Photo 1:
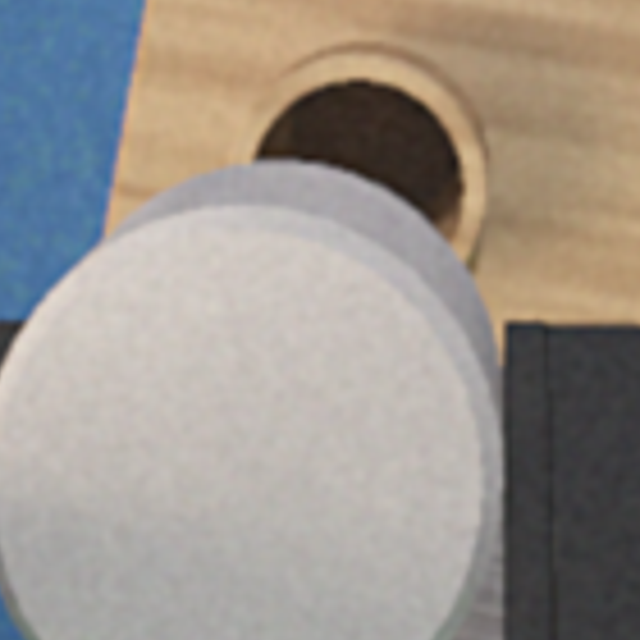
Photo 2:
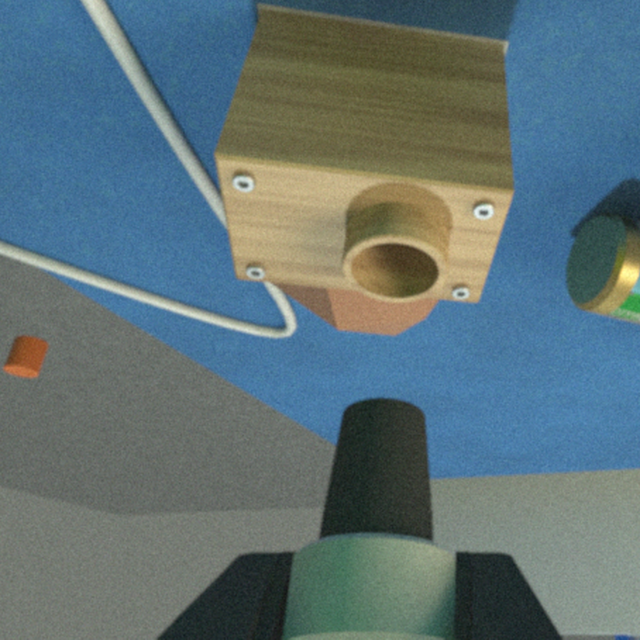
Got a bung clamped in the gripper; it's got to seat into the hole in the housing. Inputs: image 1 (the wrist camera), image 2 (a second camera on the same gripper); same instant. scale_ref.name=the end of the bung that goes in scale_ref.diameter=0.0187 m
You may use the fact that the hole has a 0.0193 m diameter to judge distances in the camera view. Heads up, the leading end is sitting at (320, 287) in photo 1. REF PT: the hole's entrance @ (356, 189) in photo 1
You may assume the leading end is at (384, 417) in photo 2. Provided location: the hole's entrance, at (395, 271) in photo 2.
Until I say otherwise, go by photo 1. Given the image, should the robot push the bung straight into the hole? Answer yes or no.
Yes. It's lined up and straight, so push it straight in.
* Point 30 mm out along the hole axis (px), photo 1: (325, 269)
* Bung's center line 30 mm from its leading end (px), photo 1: (262, 422)
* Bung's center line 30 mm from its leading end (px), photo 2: (373, 588)
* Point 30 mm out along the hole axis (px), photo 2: (386, 393)
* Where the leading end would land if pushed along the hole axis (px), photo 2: (394, 271)
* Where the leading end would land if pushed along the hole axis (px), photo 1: (356, 190)
